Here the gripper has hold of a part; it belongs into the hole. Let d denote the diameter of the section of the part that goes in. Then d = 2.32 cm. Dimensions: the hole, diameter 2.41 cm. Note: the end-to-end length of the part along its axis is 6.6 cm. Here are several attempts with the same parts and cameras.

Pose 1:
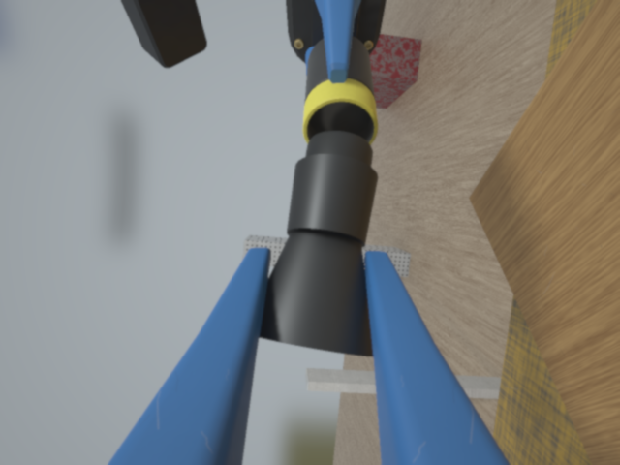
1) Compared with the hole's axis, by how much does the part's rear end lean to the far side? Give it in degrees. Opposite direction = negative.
20
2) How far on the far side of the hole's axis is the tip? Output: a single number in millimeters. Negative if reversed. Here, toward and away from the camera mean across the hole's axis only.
2
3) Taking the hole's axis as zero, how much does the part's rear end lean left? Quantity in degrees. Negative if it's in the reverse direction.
9
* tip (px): (340, 148)
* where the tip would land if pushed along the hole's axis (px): (340, 136)
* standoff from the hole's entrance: 6 mm

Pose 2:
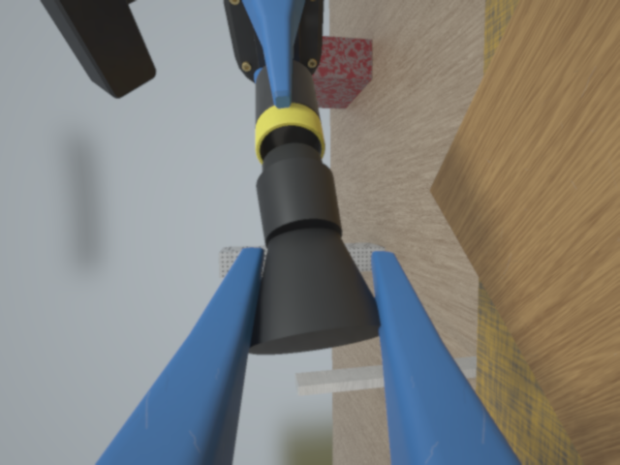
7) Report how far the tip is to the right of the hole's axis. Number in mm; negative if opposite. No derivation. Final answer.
0
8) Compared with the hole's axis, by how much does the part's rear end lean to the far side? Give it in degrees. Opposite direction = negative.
5
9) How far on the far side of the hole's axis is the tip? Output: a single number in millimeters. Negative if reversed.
3
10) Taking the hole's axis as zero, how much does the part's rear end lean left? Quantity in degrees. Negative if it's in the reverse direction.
-3
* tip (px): (292, 164)
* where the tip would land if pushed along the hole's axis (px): (291, 156)
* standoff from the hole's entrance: 4 mm

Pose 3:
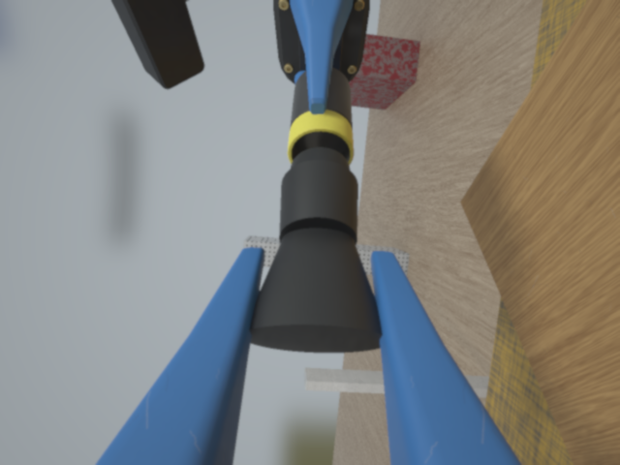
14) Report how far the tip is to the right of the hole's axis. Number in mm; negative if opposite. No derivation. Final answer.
0
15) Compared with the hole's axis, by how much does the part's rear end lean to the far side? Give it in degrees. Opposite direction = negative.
0
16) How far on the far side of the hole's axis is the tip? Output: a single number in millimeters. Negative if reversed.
0
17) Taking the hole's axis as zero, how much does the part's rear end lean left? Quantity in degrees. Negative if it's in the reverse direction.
0
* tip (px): (320, 169)
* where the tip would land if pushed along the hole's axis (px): (320, 155)
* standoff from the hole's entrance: 8 mm

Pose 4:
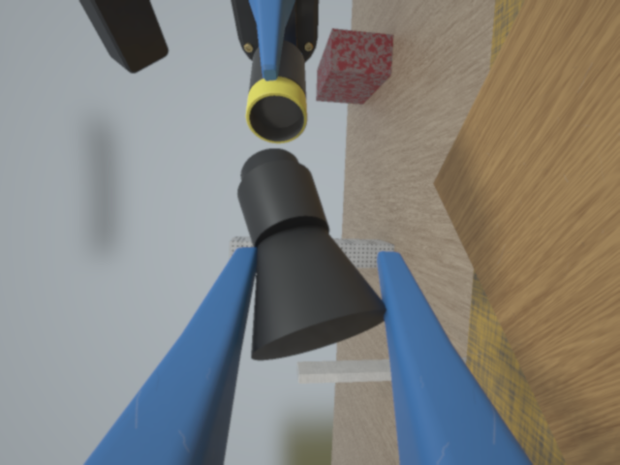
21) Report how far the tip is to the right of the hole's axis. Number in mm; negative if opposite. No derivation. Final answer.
-2
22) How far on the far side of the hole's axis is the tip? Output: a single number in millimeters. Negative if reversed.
1
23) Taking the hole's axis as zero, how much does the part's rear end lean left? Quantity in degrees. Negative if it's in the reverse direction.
-15
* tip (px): (270, 170)
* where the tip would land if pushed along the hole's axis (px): (272, 121)
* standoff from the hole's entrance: 30 mm

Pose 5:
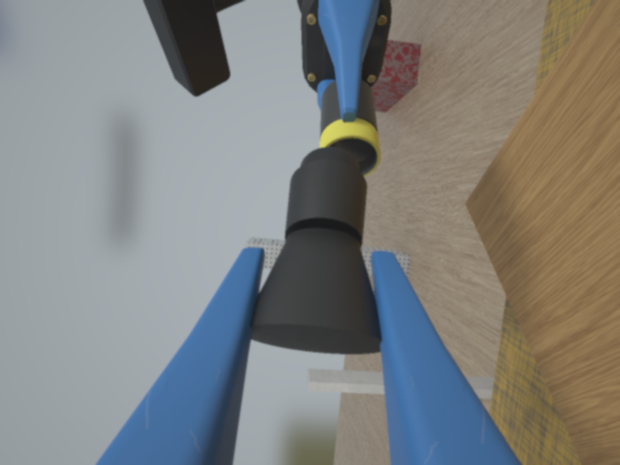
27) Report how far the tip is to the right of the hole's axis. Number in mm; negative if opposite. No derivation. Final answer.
-8
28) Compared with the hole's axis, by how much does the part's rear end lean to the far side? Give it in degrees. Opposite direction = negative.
1
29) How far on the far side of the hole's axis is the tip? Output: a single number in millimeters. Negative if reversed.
-10
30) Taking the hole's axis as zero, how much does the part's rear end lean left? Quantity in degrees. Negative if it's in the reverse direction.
4
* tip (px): (330, 168)
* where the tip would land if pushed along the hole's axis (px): (330, 141)
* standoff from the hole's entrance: 16 mm

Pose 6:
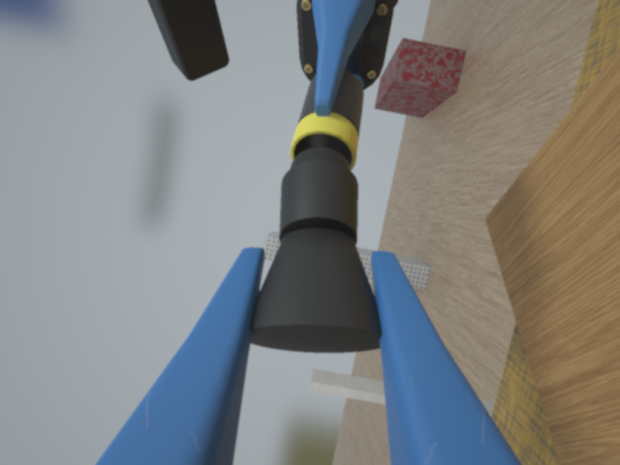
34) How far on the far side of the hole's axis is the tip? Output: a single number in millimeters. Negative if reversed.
0
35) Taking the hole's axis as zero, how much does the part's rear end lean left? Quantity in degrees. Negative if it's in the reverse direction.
-7
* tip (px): (320, 169)
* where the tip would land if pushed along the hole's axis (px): (322, 157)
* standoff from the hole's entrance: 7 mm
